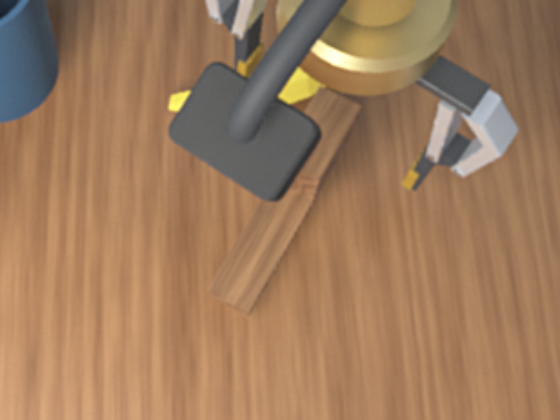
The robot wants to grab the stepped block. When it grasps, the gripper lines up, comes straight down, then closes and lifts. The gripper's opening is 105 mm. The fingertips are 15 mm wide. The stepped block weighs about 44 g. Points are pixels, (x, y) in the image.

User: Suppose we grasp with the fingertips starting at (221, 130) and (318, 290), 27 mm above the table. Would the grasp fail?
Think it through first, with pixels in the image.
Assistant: Way in: clear.
Between the pads: nothing. They close 7 mm to the side of it.
Answer: Yes
